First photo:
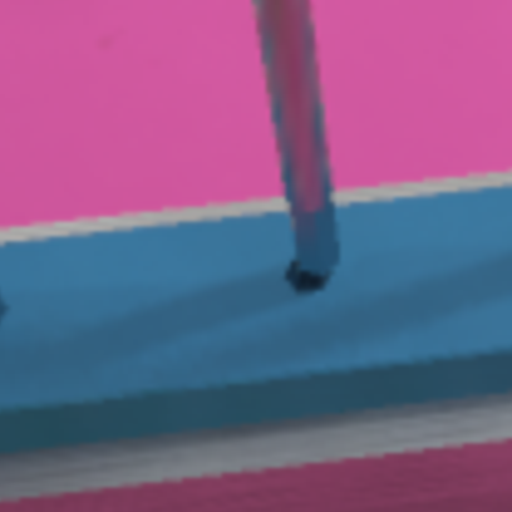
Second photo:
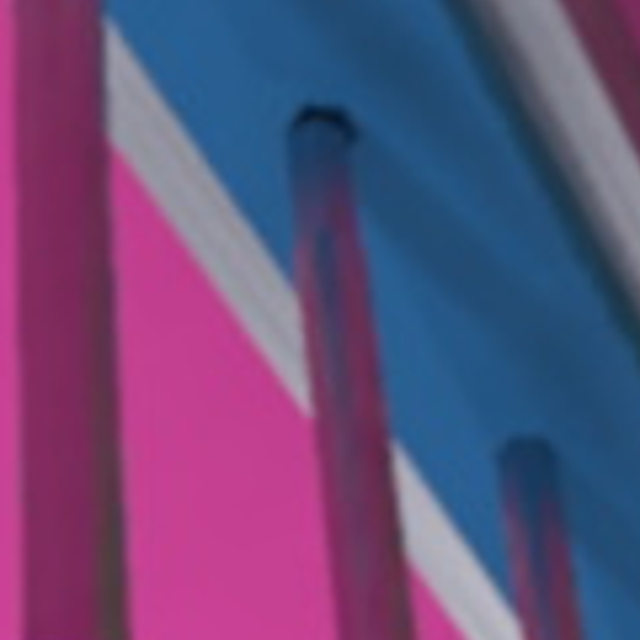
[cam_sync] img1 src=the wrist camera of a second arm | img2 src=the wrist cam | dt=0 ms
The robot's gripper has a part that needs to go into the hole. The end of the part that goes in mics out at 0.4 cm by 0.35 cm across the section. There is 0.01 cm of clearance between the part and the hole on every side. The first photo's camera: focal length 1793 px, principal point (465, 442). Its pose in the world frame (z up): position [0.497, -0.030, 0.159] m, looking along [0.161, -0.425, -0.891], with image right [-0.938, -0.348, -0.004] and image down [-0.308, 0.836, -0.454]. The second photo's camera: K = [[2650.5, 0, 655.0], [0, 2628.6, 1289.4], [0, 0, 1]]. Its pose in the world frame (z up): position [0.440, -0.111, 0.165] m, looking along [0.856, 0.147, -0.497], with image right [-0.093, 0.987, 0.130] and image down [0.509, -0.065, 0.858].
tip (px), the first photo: (318, 257)
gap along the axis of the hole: 2.5 mm
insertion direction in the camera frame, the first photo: [0.00, 0.45, 0.89]
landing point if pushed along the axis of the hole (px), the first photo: (320, 272)
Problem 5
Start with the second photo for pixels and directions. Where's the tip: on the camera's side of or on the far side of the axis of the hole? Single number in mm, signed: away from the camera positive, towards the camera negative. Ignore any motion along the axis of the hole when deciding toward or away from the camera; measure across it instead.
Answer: -1.0
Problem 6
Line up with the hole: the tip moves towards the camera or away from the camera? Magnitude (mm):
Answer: 1.0 mm away
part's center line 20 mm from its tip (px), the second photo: (346, 382)
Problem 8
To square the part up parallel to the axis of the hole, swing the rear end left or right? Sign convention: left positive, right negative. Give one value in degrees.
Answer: 1
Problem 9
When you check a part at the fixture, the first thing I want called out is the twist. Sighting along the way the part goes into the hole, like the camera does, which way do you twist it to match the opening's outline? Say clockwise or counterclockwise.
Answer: counterclockwise
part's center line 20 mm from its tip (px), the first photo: (297, 114)
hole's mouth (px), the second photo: (322, 133)
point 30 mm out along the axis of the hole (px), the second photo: (361, 496)
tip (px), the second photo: (316, 146)
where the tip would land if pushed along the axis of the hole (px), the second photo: (314, 119)
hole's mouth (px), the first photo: (308, 273)
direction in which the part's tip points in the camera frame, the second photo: [-0.14, -0.85, 0.50]
